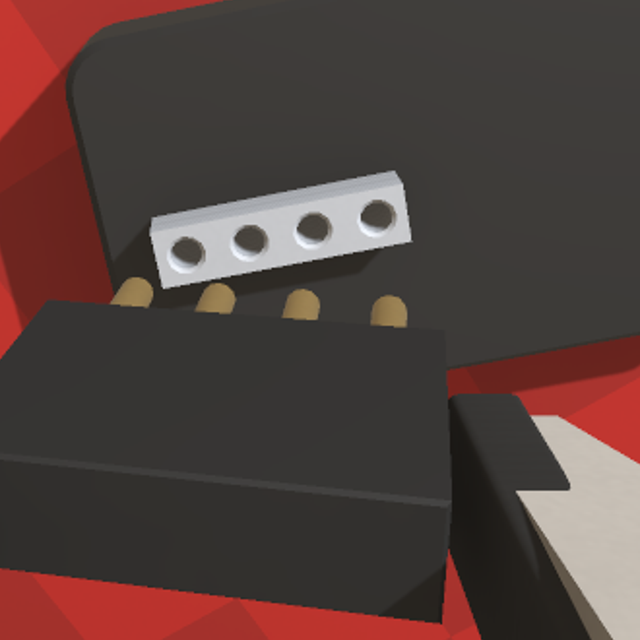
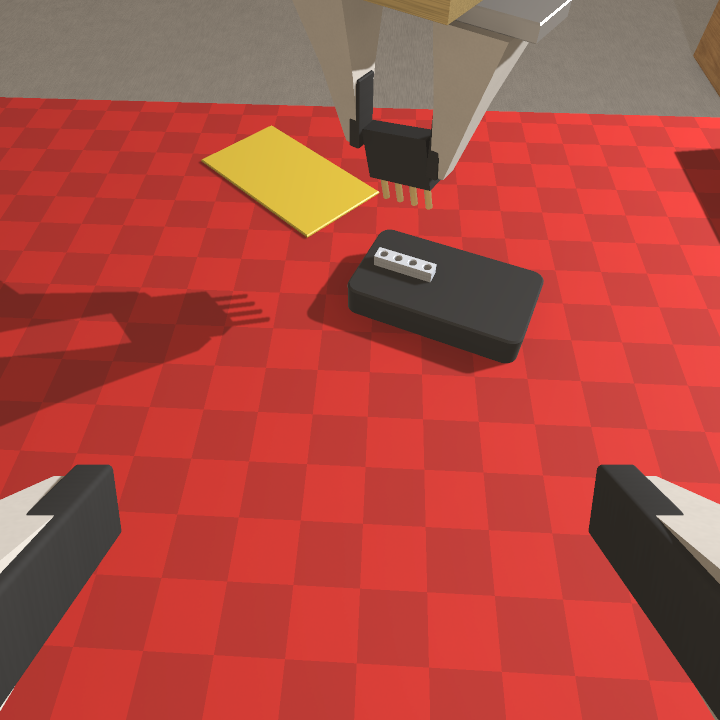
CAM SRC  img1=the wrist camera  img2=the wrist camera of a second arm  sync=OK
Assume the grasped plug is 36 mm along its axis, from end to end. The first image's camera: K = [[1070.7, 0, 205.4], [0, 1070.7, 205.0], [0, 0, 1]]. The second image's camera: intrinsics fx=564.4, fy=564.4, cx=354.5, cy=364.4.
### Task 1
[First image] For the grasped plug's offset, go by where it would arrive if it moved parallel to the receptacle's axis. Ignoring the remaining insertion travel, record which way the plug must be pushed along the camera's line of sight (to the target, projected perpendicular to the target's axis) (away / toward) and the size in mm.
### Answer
Away, 4.9 mm

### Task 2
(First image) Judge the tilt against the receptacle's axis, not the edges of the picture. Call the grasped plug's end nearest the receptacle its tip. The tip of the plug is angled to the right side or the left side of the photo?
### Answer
It is angled to the right side.

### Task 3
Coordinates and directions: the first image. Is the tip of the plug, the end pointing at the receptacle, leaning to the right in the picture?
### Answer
Yes

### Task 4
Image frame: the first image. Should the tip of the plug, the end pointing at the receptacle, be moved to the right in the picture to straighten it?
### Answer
No

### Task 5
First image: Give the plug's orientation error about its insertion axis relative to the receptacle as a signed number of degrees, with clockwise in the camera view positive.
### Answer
11°

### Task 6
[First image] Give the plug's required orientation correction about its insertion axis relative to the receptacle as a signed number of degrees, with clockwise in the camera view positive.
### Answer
-11°

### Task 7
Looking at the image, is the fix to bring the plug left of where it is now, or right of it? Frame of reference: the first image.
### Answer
The fix is to bring it right.

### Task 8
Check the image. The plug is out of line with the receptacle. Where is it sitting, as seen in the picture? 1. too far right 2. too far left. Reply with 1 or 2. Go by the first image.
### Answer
2
